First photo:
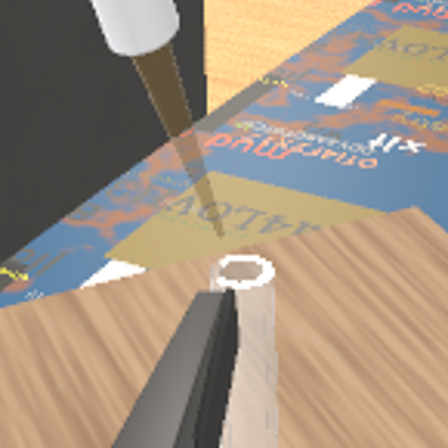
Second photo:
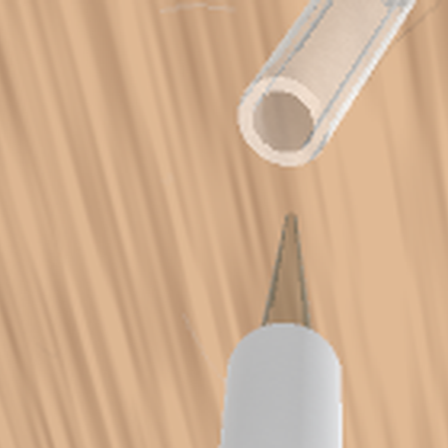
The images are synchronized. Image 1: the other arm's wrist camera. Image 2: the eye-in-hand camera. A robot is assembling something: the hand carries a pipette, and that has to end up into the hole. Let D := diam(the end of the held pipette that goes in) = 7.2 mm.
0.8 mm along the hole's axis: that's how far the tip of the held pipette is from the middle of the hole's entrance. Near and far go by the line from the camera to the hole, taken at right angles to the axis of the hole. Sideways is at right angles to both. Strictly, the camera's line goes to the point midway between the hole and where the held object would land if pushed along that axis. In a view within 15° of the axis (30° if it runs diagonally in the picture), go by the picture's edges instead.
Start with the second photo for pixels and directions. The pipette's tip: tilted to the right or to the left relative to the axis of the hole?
Left

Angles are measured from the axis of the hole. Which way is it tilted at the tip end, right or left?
left

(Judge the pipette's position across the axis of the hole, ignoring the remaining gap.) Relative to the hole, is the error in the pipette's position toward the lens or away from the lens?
Away from the lens

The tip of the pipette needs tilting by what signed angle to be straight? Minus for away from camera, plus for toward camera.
+15°

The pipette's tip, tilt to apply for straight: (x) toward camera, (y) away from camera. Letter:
x
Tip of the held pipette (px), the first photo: (221, 235)
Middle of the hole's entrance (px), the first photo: (241, 270)
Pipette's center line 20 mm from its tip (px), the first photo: (189, 153)
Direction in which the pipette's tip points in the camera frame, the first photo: [0.18, 0.66, 0.73]
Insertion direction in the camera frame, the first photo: [-0.04, 0.82, 0.57]
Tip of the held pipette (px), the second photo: (291, 218)
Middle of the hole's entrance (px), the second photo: (283, 122)
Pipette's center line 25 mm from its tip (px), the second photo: (287, 297)
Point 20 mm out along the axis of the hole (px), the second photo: (231, 198)
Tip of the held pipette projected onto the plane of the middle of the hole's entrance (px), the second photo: (292, 215)
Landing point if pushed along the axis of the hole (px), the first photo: (221, 238)

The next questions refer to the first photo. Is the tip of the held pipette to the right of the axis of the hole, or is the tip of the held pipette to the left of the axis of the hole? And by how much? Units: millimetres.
3.5 mm left

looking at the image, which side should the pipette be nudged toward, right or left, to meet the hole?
right

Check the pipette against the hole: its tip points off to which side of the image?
Right

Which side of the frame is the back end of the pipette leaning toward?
Left
